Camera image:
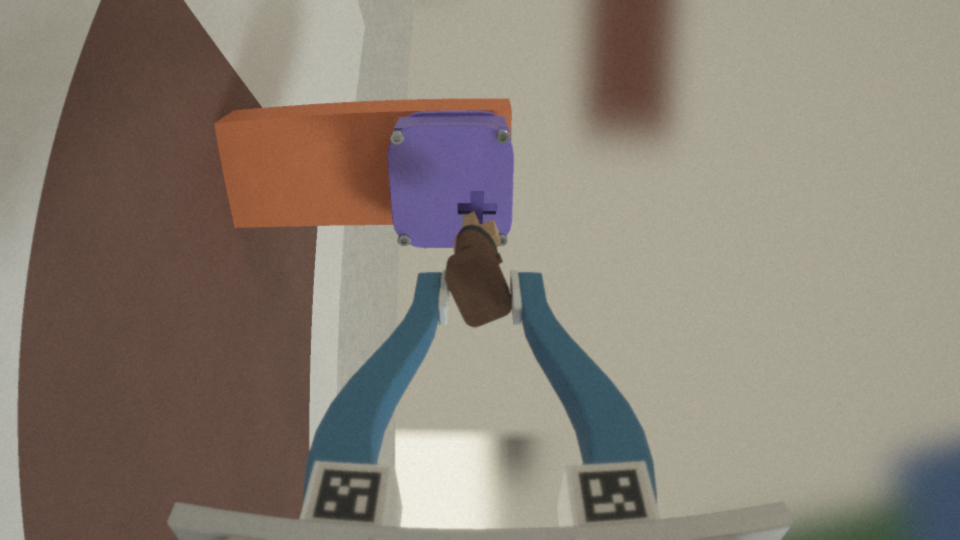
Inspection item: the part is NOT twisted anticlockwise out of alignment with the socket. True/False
False

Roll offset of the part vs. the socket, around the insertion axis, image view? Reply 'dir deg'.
ccw 23

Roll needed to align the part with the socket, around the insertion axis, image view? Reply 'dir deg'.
cw 23

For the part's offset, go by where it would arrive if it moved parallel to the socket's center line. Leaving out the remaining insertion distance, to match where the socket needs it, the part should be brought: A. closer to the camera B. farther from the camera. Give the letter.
B

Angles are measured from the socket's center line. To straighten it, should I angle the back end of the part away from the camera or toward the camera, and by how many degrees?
Away from the camera, 13 degrees

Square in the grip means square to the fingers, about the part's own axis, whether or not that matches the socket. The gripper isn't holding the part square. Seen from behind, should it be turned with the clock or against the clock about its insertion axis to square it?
It should be turned with the clock.

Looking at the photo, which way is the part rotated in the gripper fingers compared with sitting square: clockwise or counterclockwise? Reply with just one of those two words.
counterclockwise
